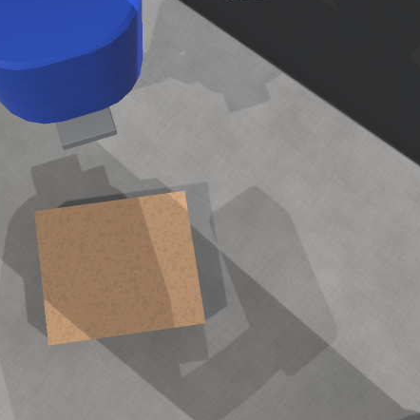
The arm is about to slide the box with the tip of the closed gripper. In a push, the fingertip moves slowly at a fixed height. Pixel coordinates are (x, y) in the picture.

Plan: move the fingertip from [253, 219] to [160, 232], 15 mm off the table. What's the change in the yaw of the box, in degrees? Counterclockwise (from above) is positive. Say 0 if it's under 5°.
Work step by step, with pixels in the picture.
In the picture, it goes mostly left.
The center of mass is at [119, 268].
The push's line passes above the center of mass.
Pushing left, above the center of mass, turns it counterclockwise.
Answer: 13
